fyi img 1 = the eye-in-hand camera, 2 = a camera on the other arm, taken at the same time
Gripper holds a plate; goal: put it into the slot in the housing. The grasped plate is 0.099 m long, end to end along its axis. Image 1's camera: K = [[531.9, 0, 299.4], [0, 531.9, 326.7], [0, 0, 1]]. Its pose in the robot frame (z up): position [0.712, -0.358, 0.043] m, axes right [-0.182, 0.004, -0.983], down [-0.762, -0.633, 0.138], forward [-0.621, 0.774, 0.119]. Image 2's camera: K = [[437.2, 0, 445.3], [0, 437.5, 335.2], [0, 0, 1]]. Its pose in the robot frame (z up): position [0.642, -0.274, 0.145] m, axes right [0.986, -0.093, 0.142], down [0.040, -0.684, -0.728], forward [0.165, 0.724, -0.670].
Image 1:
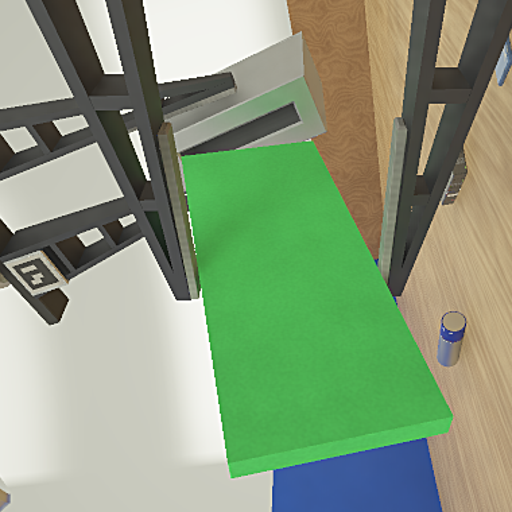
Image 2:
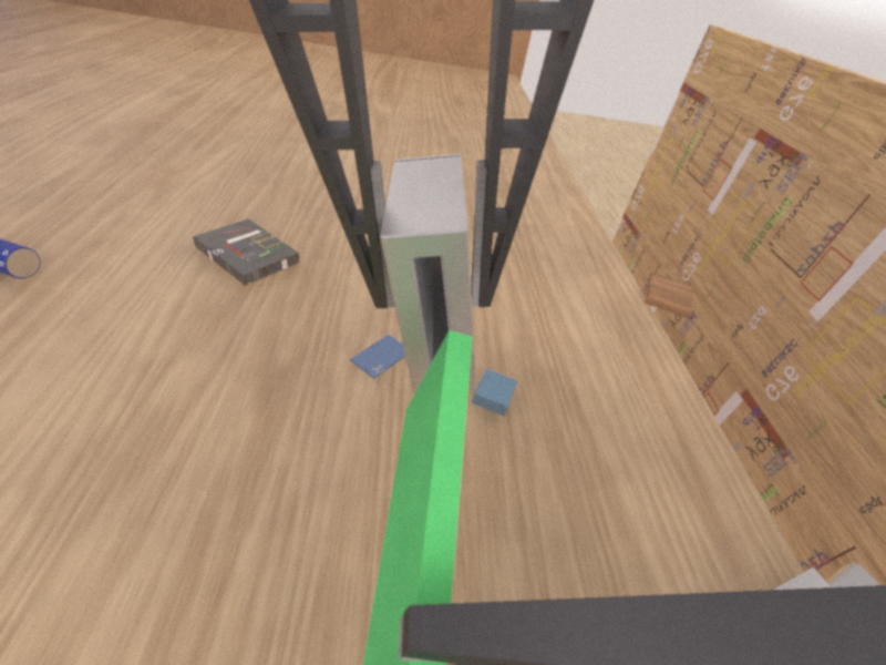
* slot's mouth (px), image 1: [238, 138]
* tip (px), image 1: [248, 155]
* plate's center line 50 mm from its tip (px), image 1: [283, 263]
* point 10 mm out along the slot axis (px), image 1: [236, 153]
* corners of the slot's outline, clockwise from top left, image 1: [179, 154], [292, 103], [300, 121], [189, 170]
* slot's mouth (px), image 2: [435, 325]
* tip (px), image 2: [434, 377]
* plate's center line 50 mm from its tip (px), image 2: [400, 634]
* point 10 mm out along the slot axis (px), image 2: [435, 353]
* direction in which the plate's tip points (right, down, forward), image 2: [0.10, -0.80, 0.59]
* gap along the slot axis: 14 mm
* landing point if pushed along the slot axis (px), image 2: [434, 337]
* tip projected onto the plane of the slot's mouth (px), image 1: [251, 135]

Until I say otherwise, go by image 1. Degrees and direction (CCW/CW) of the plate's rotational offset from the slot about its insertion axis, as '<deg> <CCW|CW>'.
23 CW

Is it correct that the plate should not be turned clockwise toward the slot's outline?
Yes

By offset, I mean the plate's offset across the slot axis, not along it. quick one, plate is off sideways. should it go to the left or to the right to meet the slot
to the left

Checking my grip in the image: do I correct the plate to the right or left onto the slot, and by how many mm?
Left, 4 mm

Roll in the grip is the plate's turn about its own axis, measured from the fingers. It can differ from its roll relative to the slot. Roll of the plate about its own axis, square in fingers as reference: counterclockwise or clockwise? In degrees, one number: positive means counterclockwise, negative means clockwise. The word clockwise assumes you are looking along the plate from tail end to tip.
0

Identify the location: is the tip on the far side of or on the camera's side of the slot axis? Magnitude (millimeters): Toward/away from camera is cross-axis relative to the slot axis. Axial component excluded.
camera's side, 2 mm

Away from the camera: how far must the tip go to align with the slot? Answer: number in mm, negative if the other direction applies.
+2

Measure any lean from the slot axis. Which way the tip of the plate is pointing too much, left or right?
It points too much to the left.

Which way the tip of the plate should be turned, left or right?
It should be turned to the right.
